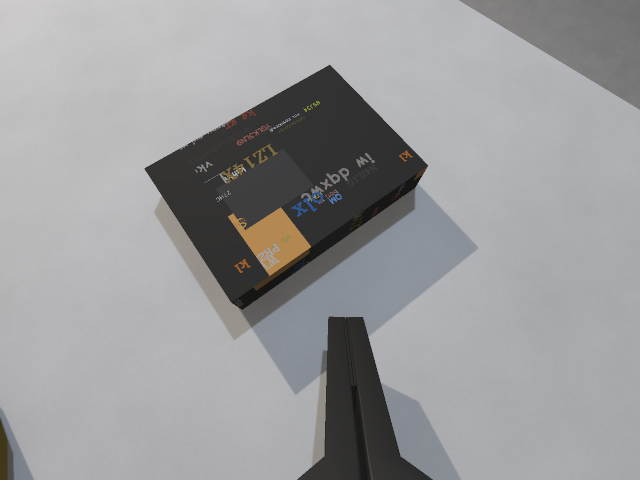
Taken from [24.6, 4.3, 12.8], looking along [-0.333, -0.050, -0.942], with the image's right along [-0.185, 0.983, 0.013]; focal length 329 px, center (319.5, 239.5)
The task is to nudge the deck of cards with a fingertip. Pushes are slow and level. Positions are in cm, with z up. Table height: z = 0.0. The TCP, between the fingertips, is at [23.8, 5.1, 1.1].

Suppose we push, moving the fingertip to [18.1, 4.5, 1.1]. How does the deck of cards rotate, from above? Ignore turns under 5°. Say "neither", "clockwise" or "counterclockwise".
counterclockwise

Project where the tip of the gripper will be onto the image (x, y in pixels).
[351, 190]

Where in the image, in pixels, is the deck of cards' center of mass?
[289, 178]
